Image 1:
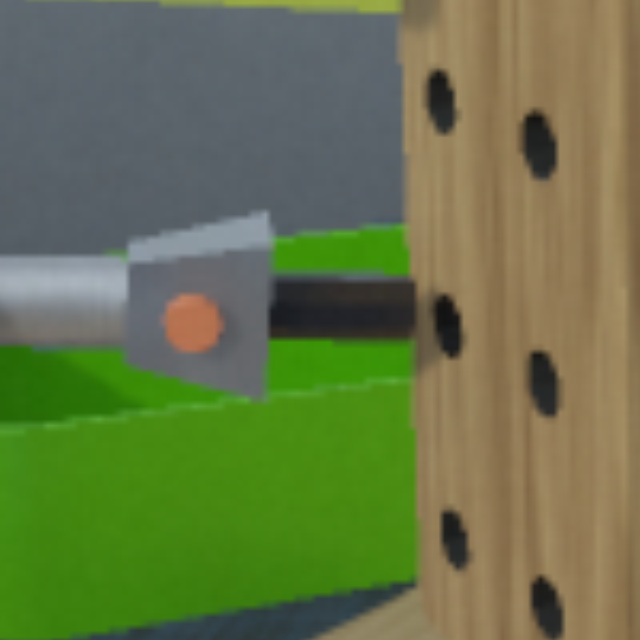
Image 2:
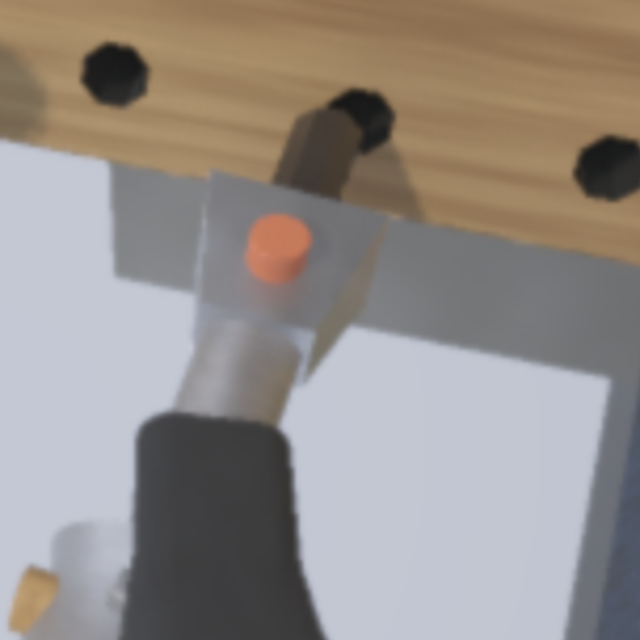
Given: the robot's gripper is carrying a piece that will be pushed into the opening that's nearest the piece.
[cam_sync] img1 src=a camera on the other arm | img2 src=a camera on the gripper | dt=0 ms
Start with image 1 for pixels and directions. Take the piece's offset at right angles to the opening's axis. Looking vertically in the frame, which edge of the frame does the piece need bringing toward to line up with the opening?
The bottom edge
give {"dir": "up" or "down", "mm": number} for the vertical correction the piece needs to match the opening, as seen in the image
{"dir": "down", "mm": 2.8}
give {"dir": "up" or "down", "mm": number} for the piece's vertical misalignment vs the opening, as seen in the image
{"dir": "up", "mm": 2.8}
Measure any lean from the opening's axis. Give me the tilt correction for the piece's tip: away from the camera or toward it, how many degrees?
Away from the camera, 16°
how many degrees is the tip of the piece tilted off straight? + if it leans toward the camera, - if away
+16°
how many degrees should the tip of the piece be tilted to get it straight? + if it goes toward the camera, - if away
-16°
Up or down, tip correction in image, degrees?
Up 12°
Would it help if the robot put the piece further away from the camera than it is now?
Yes
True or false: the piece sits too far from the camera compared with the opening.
False
